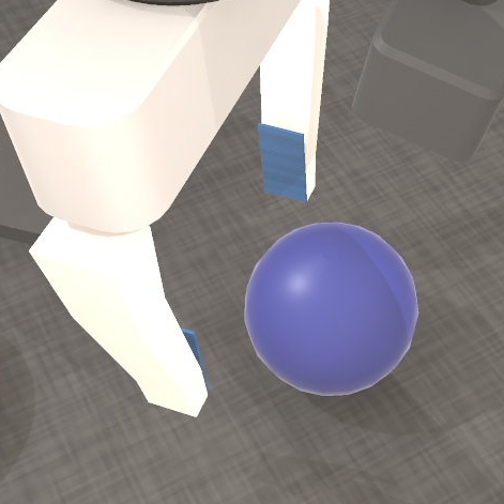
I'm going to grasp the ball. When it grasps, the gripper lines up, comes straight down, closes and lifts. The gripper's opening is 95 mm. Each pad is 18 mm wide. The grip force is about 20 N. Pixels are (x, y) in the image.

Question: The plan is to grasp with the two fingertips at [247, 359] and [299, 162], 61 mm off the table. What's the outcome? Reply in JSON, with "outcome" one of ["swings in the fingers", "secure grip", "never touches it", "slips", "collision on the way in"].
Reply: {"outcome": "slips"}
